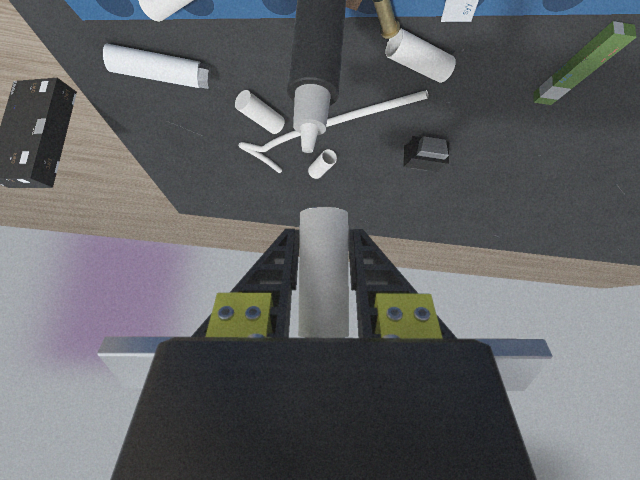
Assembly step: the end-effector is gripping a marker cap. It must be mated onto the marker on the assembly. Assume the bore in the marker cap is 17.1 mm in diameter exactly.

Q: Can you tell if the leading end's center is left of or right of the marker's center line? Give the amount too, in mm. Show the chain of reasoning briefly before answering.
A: Leading end at (324, 212), marker at (307, 150)
Gap along the axis ≈ 27.5 mm
Pushed straight on, it lands at (329, 149)
Its miss has a component of 21.6 px right
Scale that way ≈ 2.4 px/mm
Offset = 21.6 / 2.4 = 9.0 mm
Final answer: Right, 9.0 mm

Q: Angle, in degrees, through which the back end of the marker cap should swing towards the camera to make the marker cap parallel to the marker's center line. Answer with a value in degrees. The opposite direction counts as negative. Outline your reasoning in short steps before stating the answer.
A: If it were straight, the marker cap would be seen about 73° from end-on
It's seen about 76° from end-on
Its back end leans 76 - 73 = 3° farther from the camera, so its leading end points closer to the camera
Final answer: 3

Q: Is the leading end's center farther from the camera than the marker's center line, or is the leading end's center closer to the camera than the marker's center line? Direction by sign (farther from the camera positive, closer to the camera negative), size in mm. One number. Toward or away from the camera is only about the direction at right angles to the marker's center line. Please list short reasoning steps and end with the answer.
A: Leading end at (324, 212), marker at (307, 150)
Gap along the axis ≈ 27.5 mm
Pushed straight on, it lands at (329, 149)
Its miss has a component of 3.3 px closer to the camera
Scale that way ≈ 1.08 px/mm
Offset = 3.3 / 1.08 = 3.1 mm
Final answer: -3.1

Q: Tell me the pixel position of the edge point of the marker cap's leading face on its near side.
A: (325, 206)

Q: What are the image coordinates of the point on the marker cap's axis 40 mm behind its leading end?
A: (323, 315)

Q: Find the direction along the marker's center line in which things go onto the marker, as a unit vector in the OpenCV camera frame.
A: [0.08, -0.97, 0.22]

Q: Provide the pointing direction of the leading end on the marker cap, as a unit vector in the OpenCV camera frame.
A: [0.00, -0.99, 0.17]
